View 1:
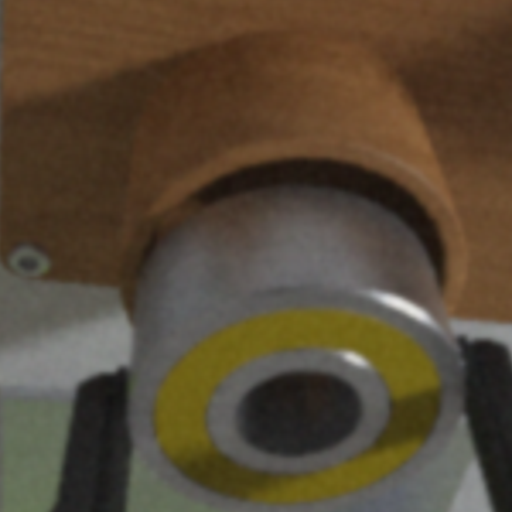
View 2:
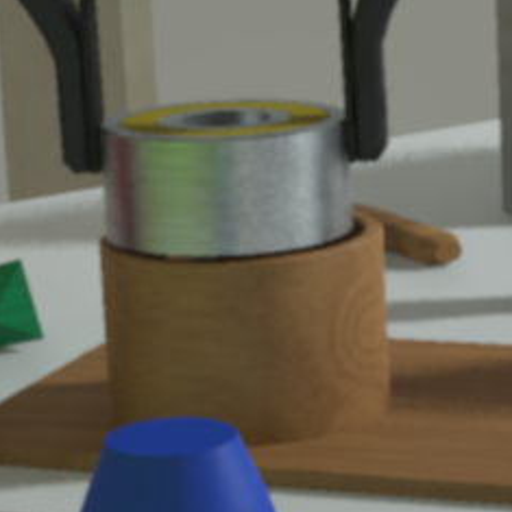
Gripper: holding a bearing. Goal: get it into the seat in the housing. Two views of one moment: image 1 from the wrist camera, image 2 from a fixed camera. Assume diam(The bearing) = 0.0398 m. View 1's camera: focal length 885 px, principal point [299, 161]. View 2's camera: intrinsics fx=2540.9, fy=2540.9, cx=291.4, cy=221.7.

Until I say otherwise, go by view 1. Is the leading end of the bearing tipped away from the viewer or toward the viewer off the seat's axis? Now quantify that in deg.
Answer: 0 degrees

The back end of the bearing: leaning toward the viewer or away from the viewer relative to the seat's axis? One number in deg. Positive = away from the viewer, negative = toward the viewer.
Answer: 0

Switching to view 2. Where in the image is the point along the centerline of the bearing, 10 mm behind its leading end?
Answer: [226, 167]

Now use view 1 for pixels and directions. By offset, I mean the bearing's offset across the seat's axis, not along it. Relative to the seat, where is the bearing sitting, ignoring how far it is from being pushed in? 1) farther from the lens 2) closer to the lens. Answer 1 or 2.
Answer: 1

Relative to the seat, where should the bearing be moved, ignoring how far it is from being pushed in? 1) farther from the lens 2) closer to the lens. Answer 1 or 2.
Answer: 2

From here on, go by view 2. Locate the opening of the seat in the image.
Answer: [240, 231]

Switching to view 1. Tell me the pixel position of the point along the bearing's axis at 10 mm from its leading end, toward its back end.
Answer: [293, 363]

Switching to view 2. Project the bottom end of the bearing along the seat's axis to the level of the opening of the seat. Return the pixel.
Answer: [229, 235]

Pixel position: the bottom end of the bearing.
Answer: [229, 228]

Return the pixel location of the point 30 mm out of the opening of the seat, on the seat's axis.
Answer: [230, 48]

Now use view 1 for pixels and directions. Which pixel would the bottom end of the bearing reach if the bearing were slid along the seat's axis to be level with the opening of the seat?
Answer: [285, 301]

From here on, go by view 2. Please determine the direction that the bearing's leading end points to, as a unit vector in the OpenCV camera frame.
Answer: [0.04, 0.98, 0.20]

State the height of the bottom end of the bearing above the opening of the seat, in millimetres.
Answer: 1.1

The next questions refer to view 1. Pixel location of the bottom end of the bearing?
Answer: [286, 307]

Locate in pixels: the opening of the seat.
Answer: [295, 285]

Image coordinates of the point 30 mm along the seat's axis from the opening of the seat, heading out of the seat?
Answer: [318, 481]

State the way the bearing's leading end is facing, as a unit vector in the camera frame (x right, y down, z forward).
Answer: [-0.09, -0.56, 0.82]

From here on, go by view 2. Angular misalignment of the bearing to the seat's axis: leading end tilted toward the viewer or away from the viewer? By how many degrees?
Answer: 0 degrees

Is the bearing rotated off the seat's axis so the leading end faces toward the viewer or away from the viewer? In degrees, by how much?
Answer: 0 degrees
